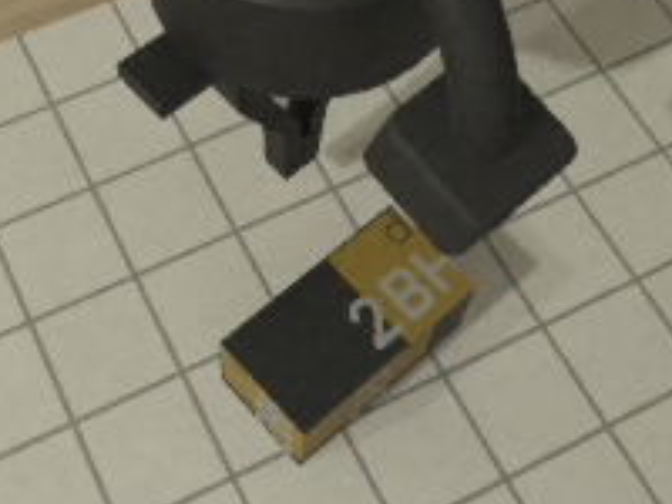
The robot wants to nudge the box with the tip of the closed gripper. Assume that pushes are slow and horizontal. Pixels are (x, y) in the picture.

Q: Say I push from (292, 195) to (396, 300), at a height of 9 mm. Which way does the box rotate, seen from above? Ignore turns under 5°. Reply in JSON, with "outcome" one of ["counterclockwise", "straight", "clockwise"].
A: {"outcome": "clockwise"}
